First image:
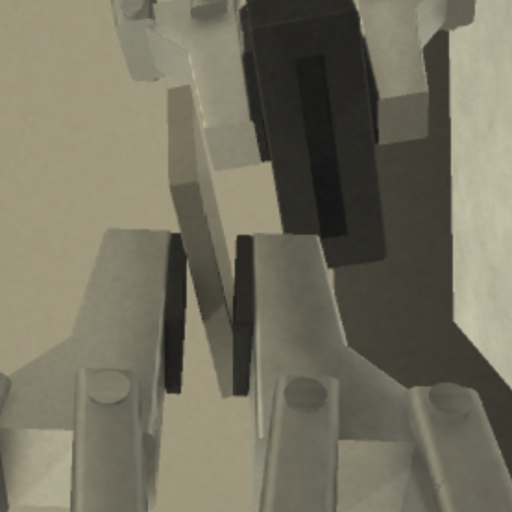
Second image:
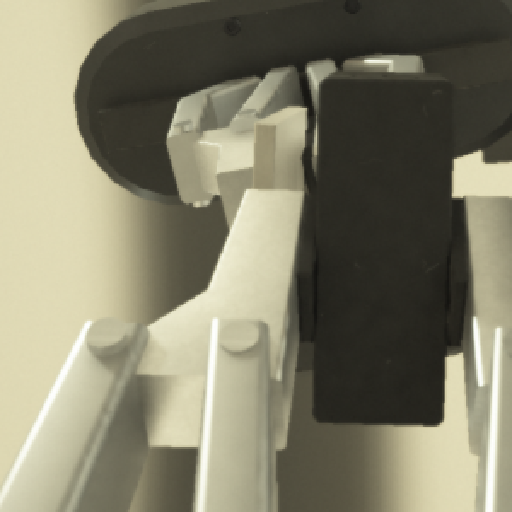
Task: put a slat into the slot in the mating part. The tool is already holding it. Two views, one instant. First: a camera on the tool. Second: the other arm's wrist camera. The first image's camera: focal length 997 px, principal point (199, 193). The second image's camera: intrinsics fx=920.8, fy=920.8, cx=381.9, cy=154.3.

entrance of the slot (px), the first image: (322, 150)
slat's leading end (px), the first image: (200, 179)
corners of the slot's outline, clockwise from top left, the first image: (294, 58), (323, 53), (348, 234), (321, 239)
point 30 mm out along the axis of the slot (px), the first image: (342, 231)
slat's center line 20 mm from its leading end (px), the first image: (205, 235)
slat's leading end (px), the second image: (261, 220)
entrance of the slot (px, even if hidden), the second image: (383, 220)
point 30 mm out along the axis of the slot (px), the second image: (384, 188)
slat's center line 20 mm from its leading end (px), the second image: (281, 199)
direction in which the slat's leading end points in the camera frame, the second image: [-0.06, 0.13, -0.99]
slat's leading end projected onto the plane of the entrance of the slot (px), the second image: (253, 231)
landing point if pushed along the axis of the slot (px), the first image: (201, 157)
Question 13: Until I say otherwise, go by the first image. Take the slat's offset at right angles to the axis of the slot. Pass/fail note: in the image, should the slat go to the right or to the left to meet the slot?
To the right
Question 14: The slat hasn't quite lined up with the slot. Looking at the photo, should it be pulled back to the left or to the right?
It should be pulled back to the right.
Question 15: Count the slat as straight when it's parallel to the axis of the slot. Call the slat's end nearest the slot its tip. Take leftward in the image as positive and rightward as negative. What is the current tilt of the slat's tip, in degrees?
3°
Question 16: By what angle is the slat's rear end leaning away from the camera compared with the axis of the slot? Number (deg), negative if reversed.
0
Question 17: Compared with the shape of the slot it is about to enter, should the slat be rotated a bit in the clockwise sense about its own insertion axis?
Yes
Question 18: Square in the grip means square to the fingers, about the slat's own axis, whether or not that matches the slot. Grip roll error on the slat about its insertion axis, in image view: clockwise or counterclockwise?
counterclockwise
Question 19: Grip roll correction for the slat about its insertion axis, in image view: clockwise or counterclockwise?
clockwise
